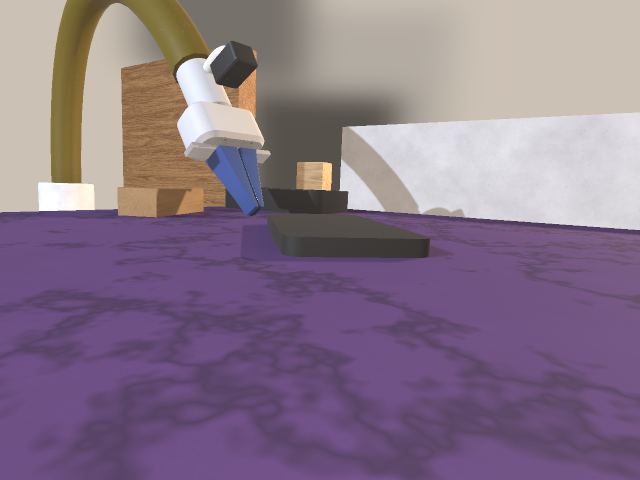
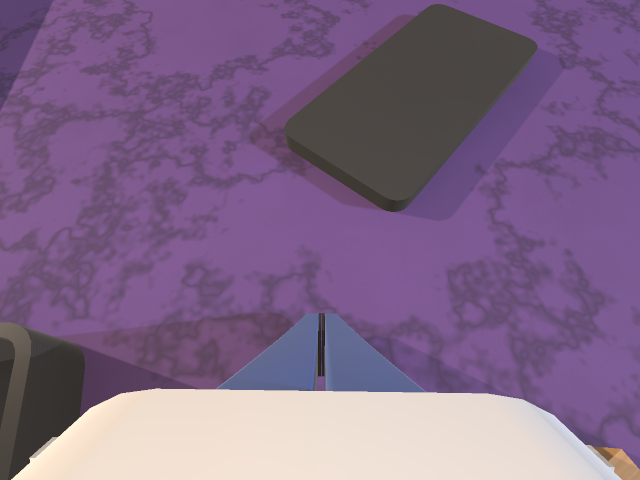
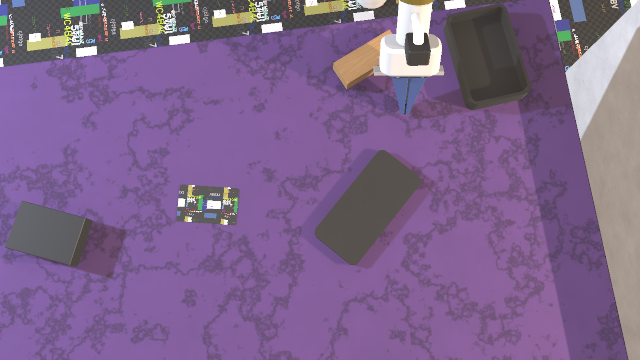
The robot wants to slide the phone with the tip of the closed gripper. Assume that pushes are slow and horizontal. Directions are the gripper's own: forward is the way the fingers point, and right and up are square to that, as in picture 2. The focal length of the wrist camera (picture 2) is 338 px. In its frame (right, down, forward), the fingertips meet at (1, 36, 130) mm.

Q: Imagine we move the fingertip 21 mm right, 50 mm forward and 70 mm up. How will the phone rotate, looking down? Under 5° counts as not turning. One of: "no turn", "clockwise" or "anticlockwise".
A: no turn
